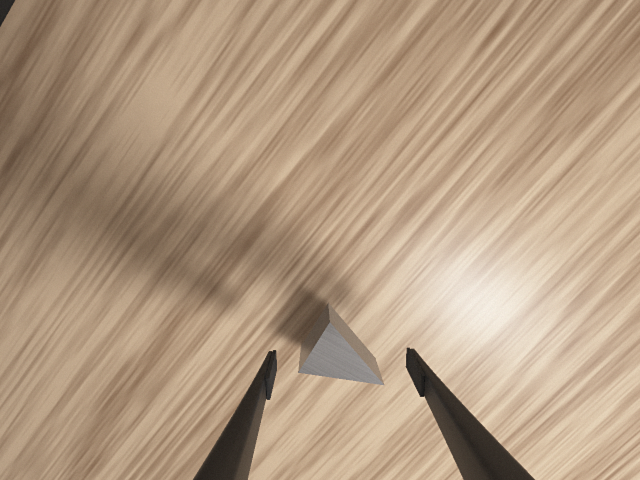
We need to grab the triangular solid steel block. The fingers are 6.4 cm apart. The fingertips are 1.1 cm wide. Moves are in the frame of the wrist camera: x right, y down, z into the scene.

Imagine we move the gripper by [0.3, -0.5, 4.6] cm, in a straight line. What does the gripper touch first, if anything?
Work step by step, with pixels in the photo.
Path of the gripper's tip: [341, 358] to [341, 321]
Height above the table: 3.7 cm to -1.0 cm
After 3.7 cm, a finger hits the table at [395, 319].
Answer: The table
